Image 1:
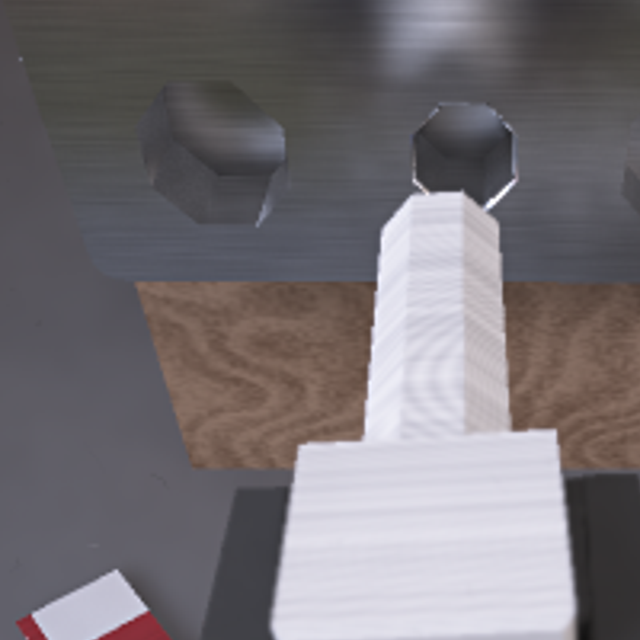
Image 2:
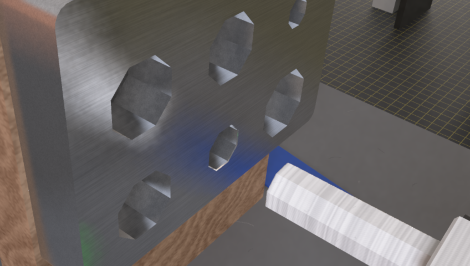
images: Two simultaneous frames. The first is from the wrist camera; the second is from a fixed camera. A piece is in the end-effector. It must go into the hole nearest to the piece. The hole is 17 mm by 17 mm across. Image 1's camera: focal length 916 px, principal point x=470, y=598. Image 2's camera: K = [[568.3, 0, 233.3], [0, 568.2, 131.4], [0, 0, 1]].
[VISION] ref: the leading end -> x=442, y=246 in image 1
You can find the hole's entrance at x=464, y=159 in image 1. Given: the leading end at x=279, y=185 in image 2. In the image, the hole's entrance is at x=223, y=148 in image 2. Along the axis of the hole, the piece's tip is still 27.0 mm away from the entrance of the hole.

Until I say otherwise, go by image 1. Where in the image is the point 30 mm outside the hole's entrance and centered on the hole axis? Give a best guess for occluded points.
x=464, y=256
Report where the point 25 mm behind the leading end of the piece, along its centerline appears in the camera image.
x=440, y=350
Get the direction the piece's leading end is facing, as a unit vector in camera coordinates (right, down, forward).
[-0.01, -0.78, 0.62]
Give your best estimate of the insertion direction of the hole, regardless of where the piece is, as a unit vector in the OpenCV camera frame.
[-0.01, -0.77, 0.63]
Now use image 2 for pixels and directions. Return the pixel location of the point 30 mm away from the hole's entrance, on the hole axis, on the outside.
x=291, y=183
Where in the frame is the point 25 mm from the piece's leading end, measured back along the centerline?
x=342, y=219
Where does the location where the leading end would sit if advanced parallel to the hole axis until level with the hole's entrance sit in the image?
x=218, y=152
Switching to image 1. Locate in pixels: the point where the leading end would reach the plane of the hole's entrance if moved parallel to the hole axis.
x=444, y=160
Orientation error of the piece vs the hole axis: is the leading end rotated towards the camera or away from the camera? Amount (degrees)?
1° towards
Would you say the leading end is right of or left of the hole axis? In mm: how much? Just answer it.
3 mm left
